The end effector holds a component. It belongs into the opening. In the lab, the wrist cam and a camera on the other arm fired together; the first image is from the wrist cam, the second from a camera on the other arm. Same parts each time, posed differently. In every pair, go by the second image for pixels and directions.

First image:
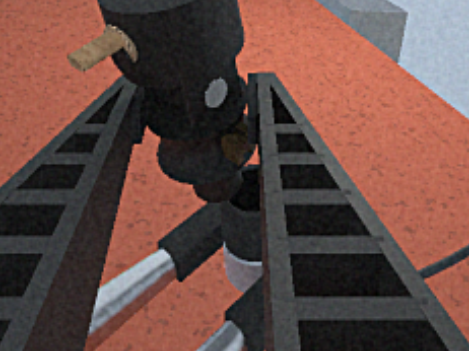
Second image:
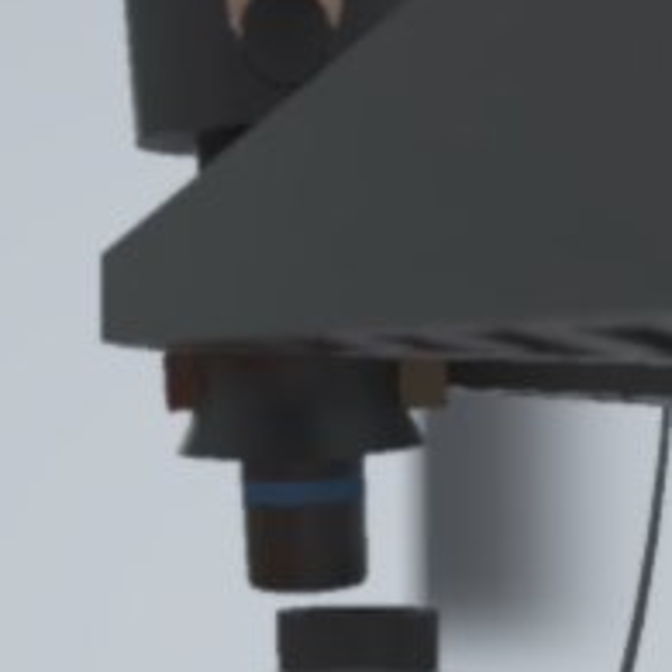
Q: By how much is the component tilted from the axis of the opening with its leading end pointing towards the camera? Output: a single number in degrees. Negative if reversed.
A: -8

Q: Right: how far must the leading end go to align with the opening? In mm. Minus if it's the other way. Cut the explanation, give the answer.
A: 5

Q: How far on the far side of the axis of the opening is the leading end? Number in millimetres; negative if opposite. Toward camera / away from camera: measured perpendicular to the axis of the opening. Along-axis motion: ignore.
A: -7
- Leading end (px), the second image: (308, 582)
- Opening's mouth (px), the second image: (357, 610)
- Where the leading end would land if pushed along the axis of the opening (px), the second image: (308, 615)

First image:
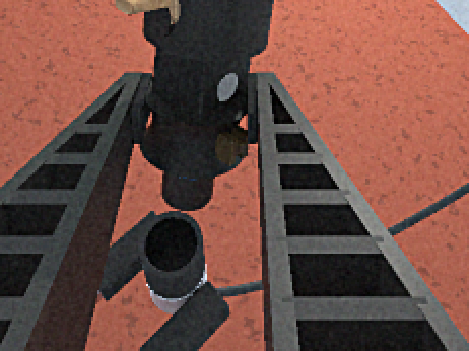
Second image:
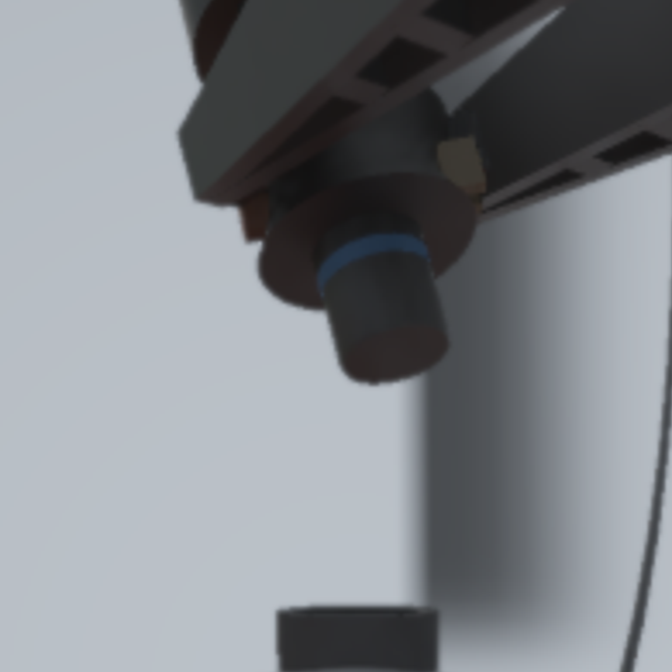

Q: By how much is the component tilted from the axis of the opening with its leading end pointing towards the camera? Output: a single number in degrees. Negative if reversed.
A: 23

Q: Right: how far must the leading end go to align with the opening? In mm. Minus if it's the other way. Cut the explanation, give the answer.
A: -4

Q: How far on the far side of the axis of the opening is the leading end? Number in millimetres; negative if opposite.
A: 4
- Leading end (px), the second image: (396, 356)
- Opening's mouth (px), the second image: (357, 610)
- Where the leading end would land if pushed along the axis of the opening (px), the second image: (395, 606)

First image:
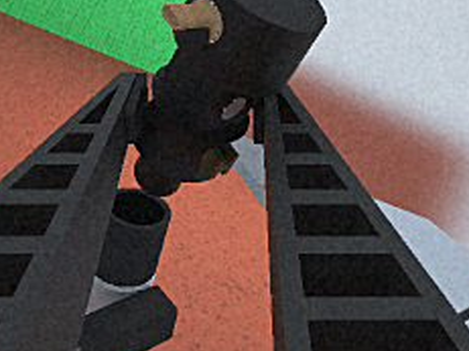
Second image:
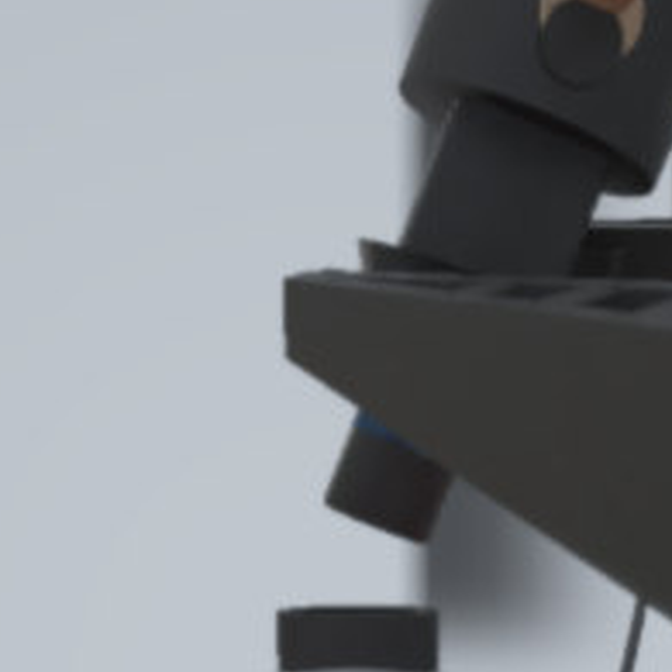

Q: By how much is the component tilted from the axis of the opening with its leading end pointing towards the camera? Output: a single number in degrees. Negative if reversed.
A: -4

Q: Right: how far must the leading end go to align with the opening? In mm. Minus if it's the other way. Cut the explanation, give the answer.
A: -2

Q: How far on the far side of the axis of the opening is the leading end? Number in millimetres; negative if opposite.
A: 2
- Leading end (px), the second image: (375, 524)
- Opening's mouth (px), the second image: (357, 610)
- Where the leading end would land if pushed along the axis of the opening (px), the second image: (375, 608)

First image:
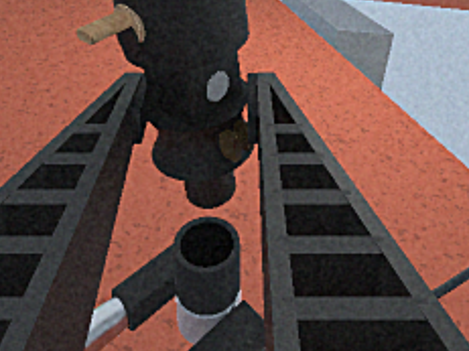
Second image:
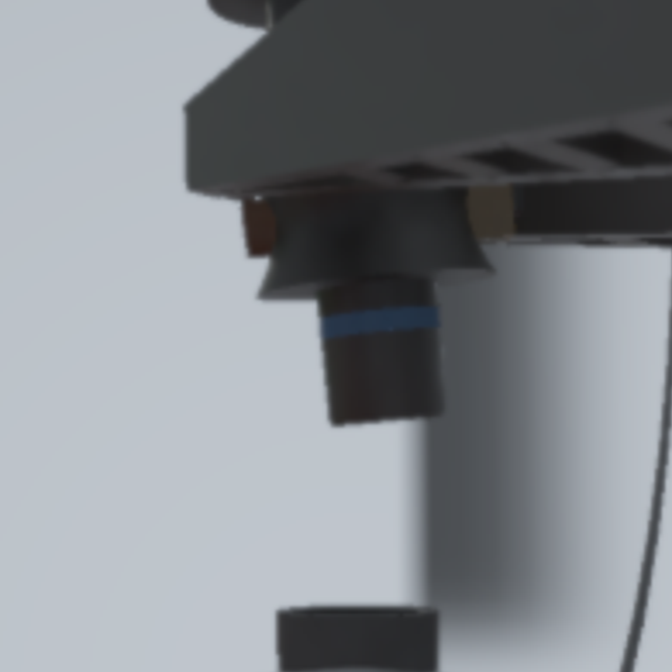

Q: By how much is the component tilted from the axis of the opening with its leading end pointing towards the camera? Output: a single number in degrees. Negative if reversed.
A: -4

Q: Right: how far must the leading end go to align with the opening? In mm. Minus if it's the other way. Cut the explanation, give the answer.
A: -3

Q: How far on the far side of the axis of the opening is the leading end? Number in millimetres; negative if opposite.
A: -1
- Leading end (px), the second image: (388, 421)
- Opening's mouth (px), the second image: (357, 610)
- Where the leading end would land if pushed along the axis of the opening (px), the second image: (388, 610)

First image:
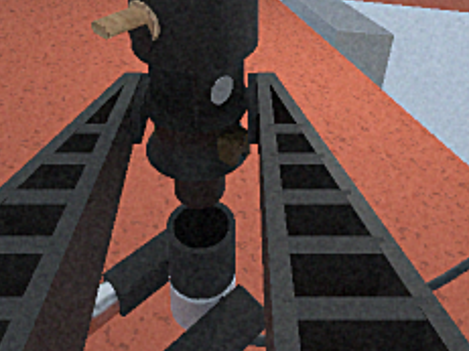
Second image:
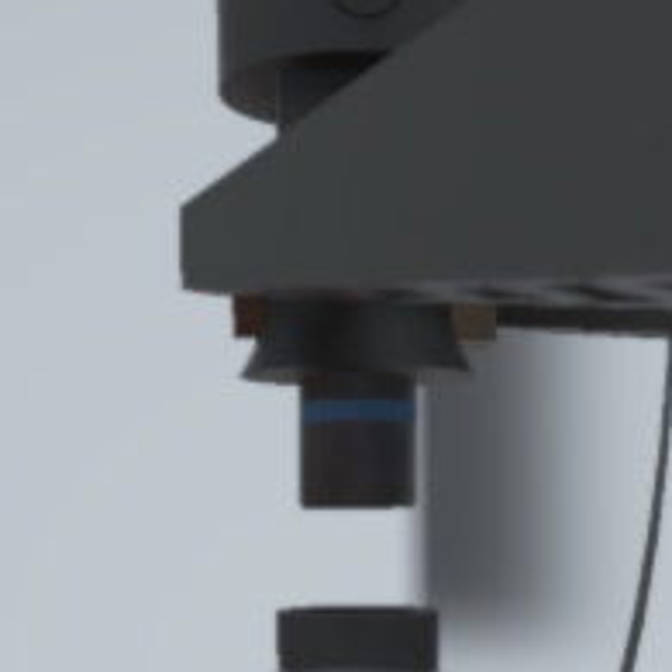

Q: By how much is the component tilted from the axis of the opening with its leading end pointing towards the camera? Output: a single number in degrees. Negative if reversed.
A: 0

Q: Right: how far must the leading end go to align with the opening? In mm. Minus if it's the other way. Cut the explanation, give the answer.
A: 0

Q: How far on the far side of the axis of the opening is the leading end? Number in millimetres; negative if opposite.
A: 0
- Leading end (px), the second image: (357, 509)
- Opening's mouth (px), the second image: (357, 610)
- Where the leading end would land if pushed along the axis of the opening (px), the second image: (357, 610)
